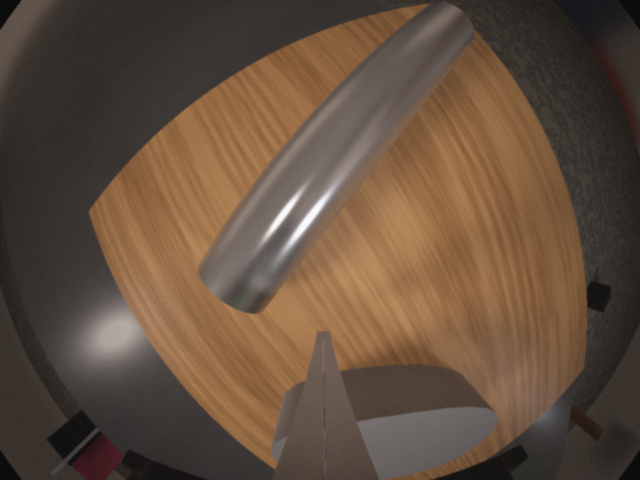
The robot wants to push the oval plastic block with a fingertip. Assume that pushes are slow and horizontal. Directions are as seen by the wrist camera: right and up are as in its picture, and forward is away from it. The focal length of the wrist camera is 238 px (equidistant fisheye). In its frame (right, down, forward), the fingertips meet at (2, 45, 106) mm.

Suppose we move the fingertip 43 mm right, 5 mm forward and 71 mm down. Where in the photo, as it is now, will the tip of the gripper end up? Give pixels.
(392, 426)

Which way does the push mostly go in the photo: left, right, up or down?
down

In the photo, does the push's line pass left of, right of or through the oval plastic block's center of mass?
Through it

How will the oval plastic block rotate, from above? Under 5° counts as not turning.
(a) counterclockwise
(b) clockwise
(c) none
c

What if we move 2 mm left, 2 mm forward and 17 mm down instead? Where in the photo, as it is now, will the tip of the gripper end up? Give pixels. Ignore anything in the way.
(319, 363)

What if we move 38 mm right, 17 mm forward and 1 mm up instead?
(392, 318)
